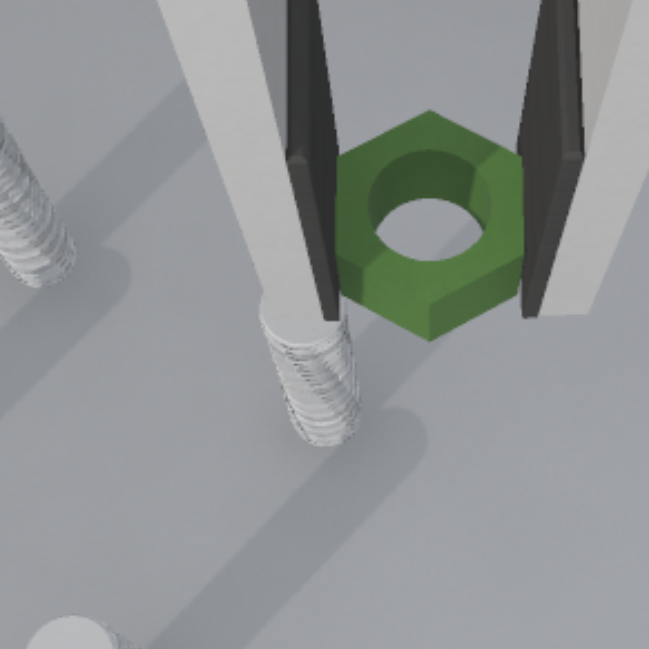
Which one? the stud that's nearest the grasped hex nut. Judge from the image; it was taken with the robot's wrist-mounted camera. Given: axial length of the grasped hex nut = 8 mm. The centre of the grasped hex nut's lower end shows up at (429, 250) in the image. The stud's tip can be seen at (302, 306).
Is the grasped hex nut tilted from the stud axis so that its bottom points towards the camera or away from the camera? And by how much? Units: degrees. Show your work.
If it were straight, the grasped hex nut would be seen about 27° from end-on
It's seen about 27° from end-on
Its top leans 27 - 27 = 0°
Final answer: 0°

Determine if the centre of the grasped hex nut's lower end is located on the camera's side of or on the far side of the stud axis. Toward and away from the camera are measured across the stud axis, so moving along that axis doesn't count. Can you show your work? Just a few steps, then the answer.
Bottom at (429, 250), stud at (302, 306)
Gap along the axis ≈ 24.3 mm
Pushed straight on, it lands at (428, 351)
Its miss has a component of 58.9 px towards the camera
Scale that way ≈ 8.29 px/mm
Offset = 58.9 / 8.29 = 7.1 mm
Final answer: Camera's side

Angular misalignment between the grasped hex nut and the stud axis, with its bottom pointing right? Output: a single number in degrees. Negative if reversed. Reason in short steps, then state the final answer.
Bottom at (429, 250)
10 mm back along its center line: (429, 195)
If it were straight, that would be at (429, 195)
The difference has a component of 0.3 px left
At about 11.83 px/mm, that's 0.3 / 11.83 = 0.0 mm
Its top leans asin(0.0 / 10) = 0° that way
Final answer: 0

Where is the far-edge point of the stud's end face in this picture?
(298, 267)

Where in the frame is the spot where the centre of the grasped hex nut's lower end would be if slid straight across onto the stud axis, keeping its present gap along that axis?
(277, 196)
